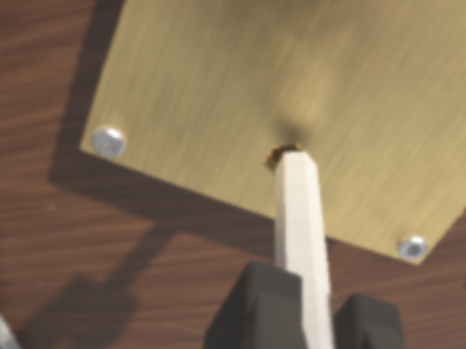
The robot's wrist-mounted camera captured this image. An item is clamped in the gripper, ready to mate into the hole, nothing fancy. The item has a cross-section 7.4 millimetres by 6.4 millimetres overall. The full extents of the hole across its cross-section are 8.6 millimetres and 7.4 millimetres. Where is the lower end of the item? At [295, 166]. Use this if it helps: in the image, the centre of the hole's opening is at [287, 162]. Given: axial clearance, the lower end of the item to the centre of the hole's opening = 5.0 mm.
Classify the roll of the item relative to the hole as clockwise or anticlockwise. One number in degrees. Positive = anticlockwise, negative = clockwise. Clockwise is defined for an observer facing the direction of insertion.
-1
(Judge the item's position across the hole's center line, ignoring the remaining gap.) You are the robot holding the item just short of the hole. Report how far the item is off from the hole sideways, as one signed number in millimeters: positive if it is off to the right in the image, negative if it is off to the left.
+1.6 mm
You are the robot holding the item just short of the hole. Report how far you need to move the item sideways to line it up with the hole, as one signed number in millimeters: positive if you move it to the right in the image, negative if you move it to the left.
-1.6 mm
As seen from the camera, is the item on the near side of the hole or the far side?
near
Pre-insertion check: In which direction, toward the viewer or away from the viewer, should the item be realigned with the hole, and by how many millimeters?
Away from the viewer, 2.9 mm
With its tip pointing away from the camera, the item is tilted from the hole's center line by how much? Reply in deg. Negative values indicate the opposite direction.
6
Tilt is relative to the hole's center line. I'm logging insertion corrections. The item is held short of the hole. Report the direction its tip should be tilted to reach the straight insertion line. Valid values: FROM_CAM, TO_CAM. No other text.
TO_CAM
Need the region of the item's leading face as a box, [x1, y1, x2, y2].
[279, 152, 312, 179]
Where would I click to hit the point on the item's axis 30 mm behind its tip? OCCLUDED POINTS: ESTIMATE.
[301, 274]
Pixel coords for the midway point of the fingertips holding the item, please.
[299, 320]
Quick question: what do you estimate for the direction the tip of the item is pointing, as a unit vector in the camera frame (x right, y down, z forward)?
[-0.01, -0.45, 0.89]
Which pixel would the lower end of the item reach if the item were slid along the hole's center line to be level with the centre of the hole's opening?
[295, 150]
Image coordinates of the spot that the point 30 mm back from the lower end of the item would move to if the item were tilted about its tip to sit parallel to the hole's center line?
[297, 291]
